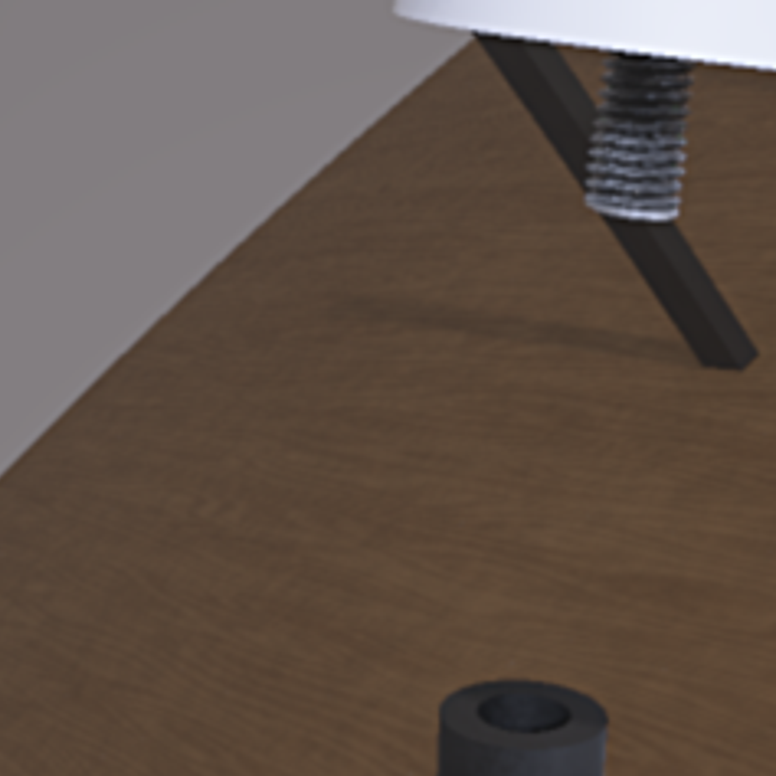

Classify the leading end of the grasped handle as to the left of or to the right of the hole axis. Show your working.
Tip at (630, 210), hole at (523, 712)
Gap along the axis ≈ 34.4 mm
Pushed straight in, it lands at (589, 708)
Its miss has a component of 65.2 px to the right
Scale that way ≈ 14.61 px/mm
Offset = 65.2 / 14.61 = 4.5 mm
=> right
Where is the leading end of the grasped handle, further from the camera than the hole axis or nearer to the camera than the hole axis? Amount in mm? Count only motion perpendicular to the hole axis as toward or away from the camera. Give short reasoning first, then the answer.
Tip at (630, 210), hole at (523, 712)
Gap along the axis ≈ 34.4 mm
Pushed straight in, it lands at (589, 708)
Its miss has a component of 9.5 px further from the camera
Scale that way ≈ 5.92 px/mm
Offset = 9.5 / 5.92 = 1.6 mm
=> 1.6 mm further
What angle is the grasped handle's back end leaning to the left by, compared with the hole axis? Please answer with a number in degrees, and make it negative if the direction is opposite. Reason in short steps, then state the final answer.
Tip at (630, 210)
10 mm back along its center line: (650, 54)
If it were straight, that would be at (643, 53)
The difference has a component of 6.9 px to the right
At about 16.51 px/mm, that's 6.9 / 16.51 = 0.4 mm
Its back end leans asin(0.4 / 10) = 2° that way, so its tip points to the left
=> -2
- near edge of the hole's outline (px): (521, 732)
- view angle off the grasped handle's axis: 81°
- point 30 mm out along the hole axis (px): (553, 276)
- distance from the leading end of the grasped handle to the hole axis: 4.7 mm
